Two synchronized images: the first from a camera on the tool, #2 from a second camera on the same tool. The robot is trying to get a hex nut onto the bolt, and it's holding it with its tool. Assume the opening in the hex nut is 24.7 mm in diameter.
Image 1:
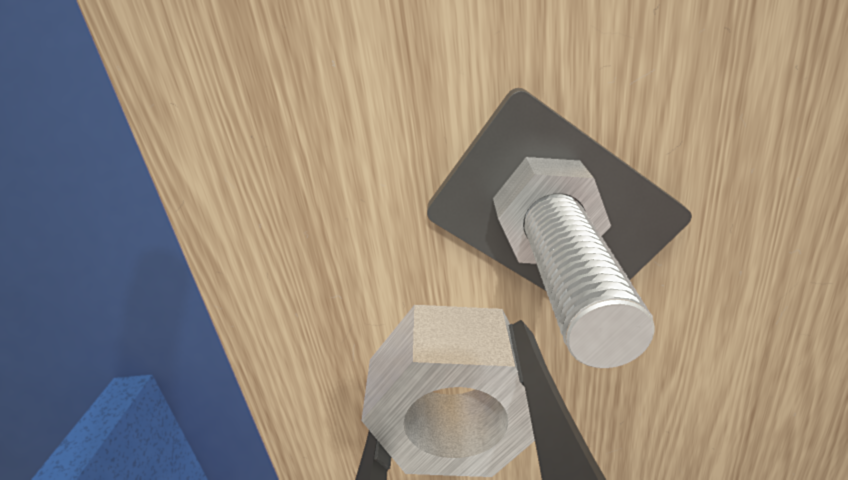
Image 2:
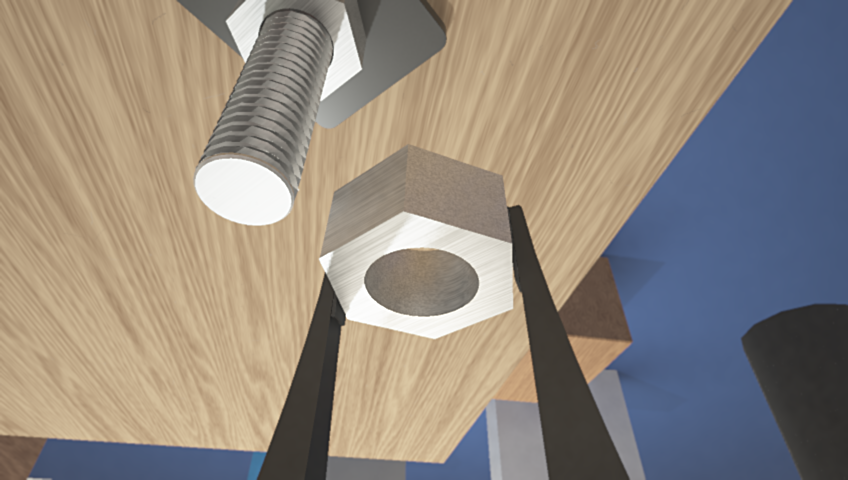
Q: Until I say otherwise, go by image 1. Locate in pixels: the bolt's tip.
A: (610, 337)

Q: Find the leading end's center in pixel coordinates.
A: (451, 362)

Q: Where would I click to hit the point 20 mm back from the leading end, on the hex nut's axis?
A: (455, 423)

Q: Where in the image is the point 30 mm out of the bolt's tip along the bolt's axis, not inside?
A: (655, 429)

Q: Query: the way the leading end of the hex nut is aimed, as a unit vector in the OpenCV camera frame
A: [0.00, -0.50, 0.87]

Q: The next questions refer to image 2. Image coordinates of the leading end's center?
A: (423, 217)

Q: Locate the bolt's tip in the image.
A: (244, 194)

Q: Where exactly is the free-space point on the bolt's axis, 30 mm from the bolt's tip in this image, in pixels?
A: (206, 301)

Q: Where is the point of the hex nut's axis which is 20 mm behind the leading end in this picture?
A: (421, 283)

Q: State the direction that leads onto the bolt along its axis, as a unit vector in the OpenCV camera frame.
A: [0.01, -0.76, 0.64]

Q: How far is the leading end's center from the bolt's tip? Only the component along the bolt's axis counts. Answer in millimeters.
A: 2 mm

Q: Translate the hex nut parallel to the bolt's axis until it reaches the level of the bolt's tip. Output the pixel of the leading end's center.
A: (423, 211)

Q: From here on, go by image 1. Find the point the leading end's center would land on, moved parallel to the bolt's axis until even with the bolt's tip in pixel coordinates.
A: (451, 357)

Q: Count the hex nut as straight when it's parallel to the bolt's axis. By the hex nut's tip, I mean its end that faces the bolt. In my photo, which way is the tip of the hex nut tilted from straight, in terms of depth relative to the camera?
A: Toward the camera

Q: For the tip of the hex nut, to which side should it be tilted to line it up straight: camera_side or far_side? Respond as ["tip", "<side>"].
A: ["tip", "far_side"]

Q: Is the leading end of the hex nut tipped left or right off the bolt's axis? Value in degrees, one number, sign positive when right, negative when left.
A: -1

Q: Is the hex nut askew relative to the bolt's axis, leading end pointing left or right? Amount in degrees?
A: left, 1°
